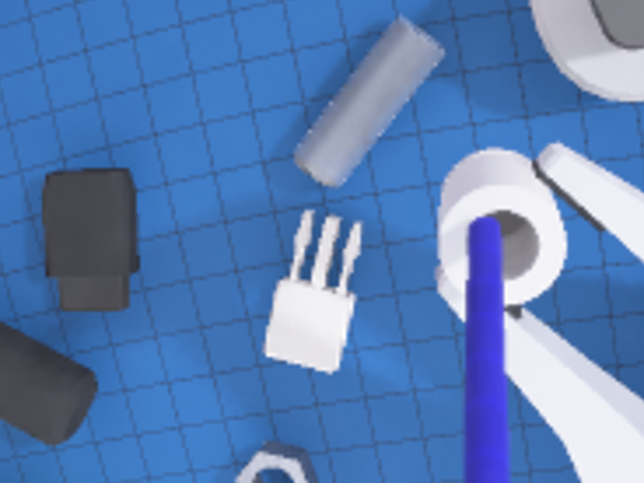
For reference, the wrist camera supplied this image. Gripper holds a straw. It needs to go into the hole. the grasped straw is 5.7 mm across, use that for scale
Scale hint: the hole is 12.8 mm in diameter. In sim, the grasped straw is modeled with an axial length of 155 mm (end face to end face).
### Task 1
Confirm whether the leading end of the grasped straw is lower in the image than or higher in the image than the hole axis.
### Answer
higher

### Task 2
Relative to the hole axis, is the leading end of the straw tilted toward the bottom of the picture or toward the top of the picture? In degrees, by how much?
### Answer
up, 12 degrees

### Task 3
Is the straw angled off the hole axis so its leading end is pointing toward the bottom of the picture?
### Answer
no

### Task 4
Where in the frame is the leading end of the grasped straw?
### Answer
(484, 231)

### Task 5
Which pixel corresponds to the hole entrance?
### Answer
(502, 246)

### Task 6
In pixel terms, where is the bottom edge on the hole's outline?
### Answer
(501, 281)

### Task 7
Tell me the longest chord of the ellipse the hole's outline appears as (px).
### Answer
75 px

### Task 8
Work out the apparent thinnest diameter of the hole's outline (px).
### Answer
71 px

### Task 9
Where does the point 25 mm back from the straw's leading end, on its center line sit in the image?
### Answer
(485, 304)

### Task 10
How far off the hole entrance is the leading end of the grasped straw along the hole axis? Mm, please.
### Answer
2 mm

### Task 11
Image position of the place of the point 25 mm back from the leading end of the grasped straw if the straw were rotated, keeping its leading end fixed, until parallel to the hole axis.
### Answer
(488, 272)

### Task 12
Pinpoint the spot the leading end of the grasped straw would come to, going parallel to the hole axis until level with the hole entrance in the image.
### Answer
(483, 228)
